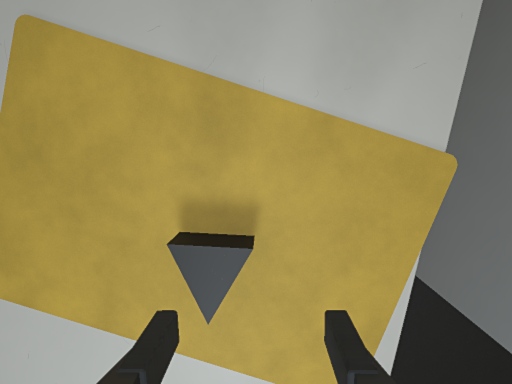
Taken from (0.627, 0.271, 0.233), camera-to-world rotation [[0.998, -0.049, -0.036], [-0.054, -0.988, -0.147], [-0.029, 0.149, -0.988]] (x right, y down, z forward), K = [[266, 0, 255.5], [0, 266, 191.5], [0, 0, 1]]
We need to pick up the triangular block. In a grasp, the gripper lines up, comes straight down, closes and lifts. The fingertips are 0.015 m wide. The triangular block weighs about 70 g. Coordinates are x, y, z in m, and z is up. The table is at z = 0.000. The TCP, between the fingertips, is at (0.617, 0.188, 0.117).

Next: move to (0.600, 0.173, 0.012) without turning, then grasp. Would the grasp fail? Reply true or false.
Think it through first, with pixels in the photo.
Open fingertips: (198, 265) and (277, 265)
Their height above the table: 0.012 m
Way in: a finger hits the triangular block at (179, 267).
Answer: true
